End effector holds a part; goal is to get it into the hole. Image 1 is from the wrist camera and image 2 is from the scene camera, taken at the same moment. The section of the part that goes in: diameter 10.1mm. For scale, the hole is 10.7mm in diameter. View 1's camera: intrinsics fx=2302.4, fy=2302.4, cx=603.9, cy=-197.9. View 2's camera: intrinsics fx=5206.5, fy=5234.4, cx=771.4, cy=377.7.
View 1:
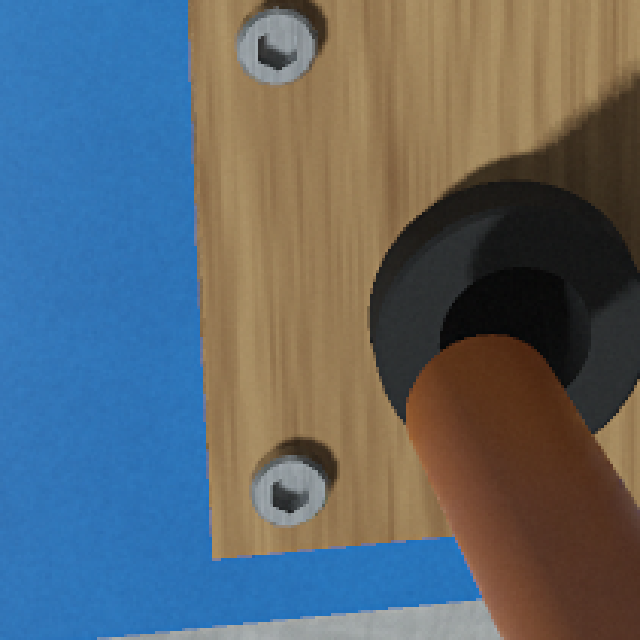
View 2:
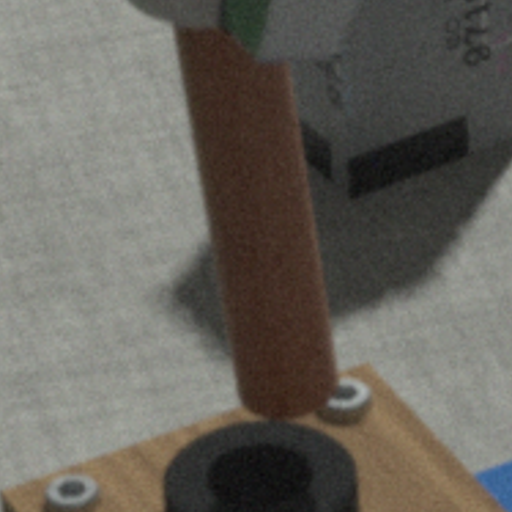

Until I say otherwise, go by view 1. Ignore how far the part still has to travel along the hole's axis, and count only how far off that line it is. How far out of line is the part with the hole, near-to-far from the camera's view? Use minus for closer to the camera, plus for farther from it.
-1 mm
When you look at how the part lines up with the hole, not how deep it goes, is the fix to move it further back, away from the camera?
Yes
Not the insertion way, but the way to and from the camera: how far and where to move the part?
1 mm farther from the camera
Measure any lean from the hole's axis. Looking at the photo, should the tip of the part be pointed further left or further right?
It should be pointed further right.
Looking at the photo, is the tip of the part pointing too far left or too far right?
It's pointing too far left.
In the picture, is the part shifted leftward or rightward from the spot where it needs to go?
It's shifted leftward.
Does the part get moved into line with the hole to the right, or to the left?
right
